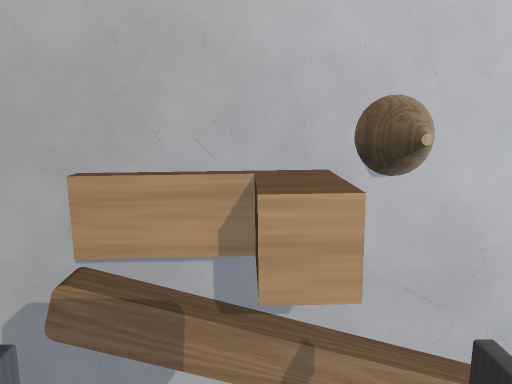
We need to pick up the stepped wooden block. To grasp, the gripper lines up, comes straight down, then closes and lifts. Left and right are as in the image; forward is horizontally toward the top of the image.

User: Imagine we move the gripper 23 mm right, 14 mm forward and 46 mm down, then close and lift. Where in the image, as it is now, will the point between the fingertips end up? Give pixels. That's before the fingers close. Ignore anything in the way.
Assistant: (315, 251)

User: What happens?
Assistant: The fingers miss it, and close on air.

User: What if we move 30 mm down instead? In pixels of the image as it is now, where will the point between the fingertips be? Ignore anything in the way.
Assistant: (247, 313)

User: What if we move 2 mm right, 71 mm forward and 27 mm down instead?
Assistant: (255, 72)

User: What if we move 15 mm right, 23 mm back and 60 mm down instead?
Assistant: (286, 332)

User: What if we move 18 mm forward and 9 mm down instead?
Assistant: (247, 285)

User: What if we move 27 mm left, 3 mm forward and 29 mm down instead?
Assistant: (156, 308)

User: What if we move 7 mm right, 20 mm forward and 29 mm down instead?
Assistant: (271, 252)
